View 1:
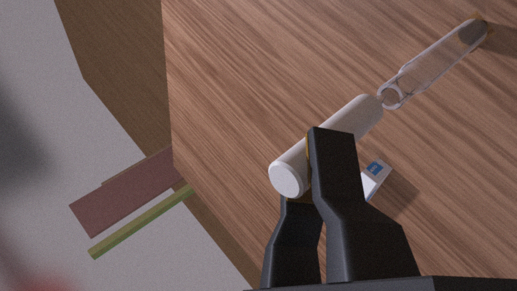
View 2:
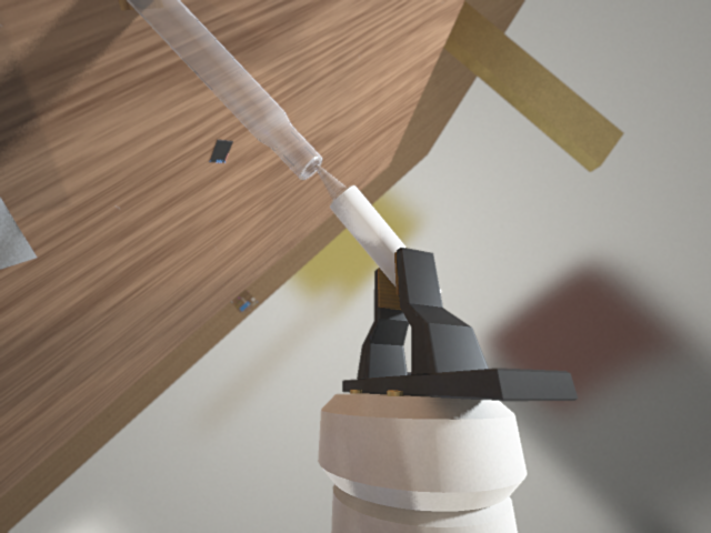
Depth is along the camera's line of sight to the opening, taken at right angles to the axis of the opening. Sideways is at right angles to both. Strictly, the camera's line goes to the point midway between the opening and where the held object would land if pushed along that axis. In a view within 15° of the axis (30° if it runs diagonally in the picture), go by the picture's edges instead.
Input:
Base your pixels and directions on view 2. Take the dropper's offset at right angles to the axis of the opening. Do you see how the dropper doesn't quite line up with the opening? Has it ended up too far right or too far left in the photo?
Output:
It's ended up too far right.
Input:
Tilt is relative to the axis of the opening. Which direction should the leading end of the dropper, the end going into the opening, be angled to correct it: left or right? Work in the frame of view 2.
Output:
left
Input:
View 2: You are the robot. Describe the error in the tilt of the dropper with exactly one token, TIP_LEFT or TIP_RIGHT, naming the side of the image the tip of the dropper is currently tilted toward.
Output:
TIP_RIGHT
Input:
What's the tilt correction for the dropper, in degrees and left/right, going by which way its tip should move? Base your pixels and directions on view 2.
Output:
4° left
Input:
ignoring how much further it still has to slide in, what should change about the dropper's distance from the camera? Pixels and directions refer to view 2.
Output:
make it closer
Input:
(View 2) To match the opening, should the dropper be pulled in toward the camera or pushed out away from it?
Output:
Pulled in
